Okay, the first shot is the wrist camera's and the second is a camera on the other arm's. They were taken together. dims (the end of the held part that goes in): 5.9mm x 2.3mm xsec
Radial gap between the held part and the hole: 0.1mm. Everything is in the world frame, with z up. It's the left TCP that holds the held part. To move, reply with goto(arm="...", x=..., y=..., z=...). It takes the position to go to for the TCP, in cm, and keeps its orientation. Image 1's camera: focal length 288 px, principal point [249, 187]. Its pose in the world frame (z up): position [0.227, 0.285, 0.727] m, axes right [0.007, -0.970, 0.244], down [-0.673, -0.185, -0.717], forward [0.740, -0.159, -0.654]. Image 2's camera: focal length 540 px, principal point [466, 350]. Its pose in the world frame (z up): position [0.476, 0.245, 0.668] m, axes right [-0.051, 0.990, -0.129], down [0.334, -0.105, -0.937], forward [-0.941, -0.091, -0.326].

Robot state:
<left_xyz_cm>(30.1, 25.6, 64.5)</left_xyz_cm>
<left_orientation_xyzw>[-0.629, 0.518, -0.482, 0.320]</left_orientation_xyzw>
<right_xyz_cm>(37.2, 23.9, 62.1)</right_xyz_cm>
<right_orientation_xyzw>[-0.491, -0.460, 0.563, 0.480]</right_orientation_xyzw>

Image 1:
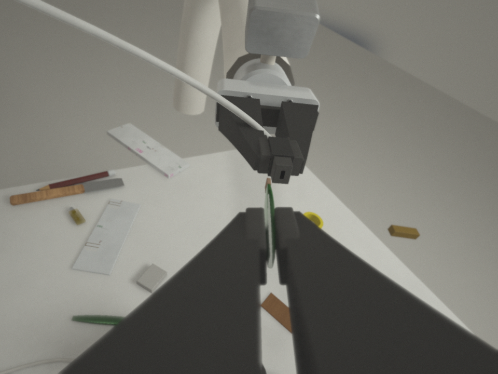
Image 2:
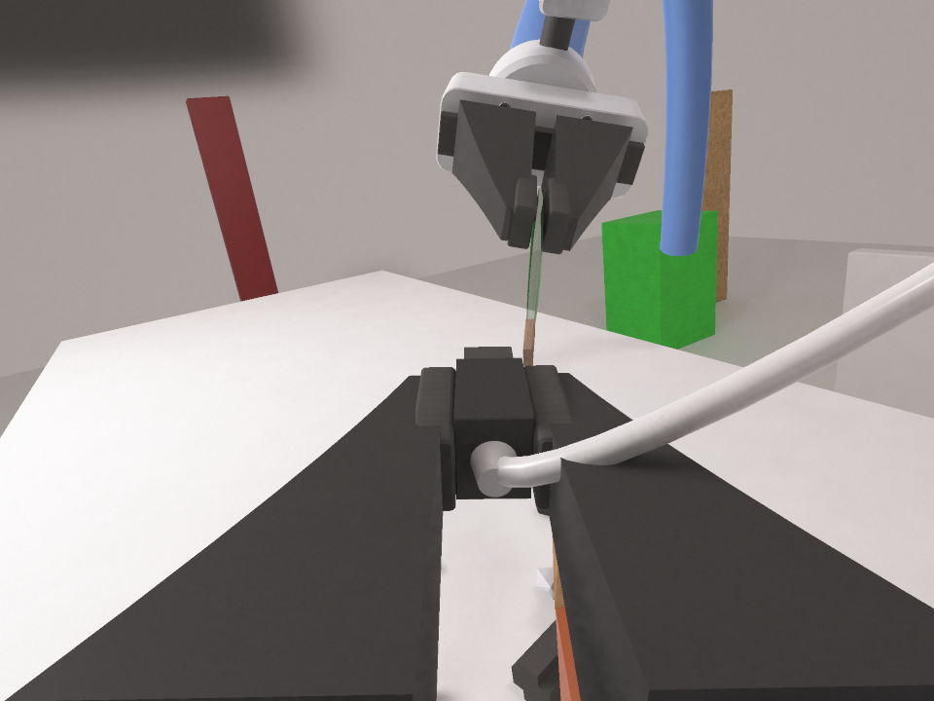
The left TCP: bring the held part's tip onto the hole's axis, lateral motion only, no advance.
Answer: goto(arm="left", x=30.1, y=24.6, z=64.6)
